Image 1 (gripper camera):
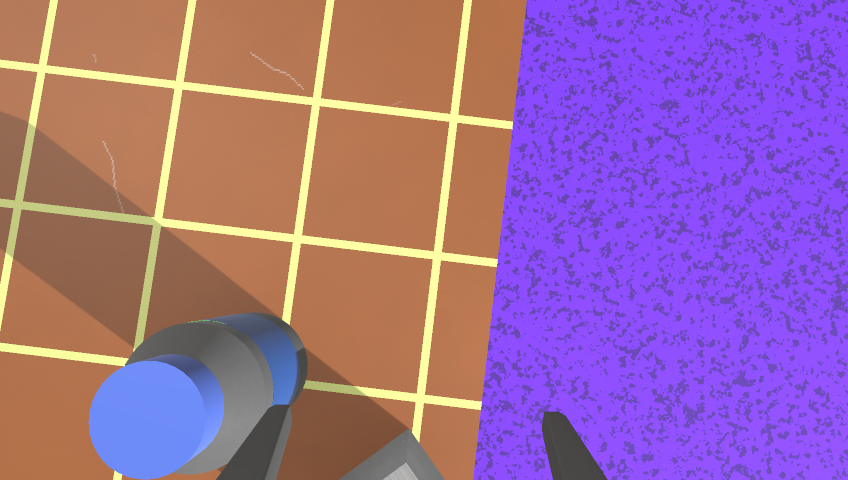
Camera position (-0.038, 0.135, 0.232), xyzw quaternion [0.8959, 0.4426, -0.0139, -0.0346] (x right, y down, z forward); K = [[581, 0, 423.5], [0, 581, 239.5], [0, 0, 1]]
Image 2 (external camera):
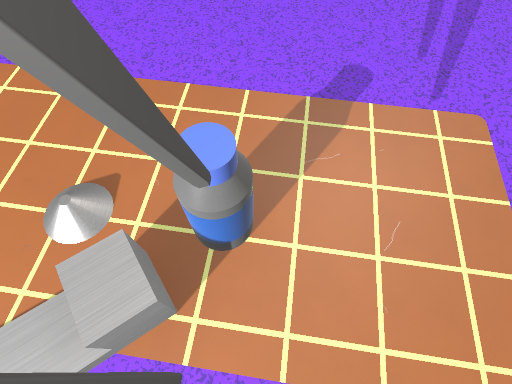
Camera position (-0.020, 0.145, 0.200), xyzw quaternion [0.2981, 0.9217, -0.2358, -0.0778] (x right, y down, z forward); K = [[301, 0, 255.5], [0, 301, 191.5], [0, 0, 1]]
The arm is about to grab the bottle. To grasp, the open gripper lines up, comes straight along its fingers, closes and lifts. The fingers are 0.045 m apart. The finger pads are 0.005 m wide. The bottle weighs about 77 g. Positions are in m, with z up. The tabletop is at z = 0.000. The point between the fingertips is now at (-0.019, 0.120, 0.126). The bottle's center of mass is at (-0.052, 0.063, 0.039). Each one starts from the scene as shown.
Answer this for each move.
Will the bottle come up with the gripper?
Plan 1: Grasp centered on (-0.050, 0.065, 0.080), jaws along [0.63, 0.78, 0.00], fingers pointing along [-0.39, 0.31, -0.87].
Yes.
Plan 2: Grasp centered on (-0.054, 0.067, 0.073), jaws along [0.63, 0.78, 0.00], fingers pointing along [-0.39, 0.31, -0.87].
Yes.
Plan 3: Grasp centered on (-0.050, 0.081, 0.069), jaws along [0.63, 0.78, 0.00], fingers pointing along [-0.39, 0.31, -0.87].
No.
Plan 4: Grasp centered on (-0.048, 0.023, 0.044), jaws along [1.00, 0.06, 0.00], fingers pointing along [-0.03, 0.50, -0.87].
No.
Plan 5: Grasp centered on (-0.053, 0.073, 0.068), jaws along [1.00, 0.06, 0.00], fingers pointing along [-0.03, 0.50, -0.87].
Yes.
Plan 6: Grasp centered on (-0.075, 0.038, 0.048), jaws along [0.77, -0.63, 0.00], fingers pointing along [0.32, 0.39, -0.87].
No.
